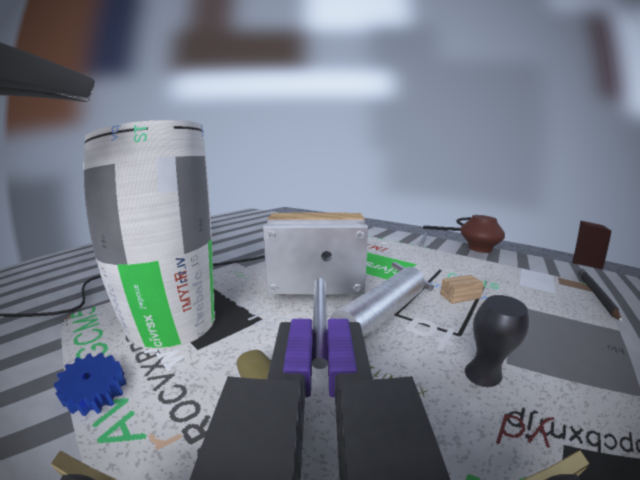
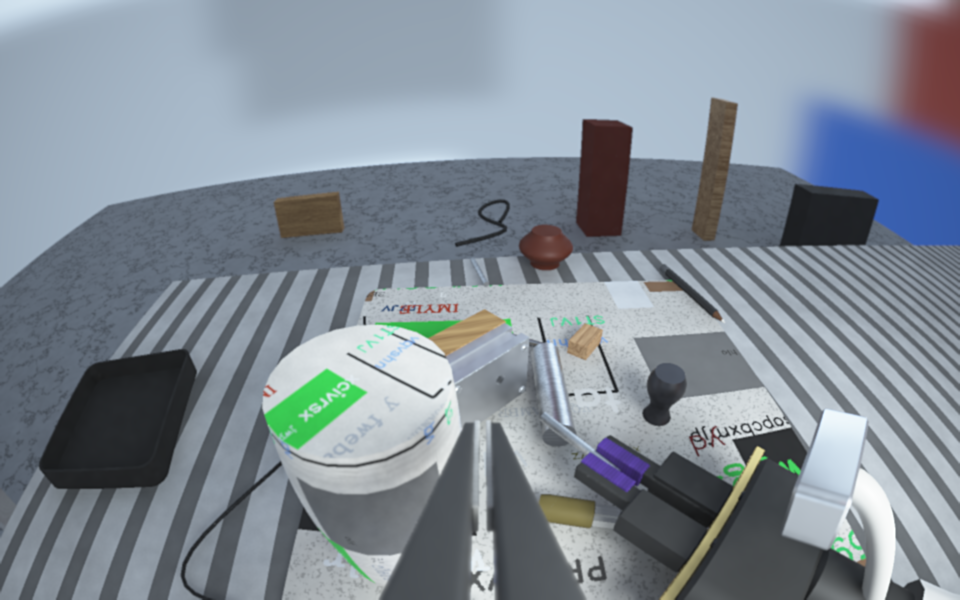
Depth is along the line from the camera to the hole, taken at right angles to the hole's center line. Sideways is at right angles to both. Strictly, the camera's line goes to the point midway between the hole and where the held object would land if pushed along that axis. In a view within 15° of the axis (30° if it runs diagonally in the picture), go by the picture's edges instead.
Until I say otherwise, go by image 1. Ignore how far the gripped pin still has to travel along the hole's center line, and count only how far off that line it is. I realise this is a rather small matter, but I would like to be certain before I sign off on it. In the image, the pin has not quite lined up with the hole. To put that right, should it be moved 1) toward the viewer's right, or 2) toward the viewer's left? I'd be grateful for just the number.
1

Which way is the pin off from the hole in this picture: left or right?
left

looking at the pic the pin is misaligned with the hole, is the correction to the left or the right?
to the right

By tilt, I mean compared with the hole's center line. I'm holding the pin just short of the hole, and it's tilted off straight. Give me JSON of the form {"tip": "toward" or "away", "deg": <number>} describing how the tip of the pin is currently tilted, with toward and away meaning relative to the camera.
{"tip": "toward", "deg": 6}

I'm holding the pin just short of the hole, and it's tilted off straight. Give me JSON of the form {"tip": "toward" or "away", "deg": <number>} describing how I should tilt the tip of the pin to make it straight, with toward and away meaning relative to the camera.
{"tip": "away", "deg": 6}
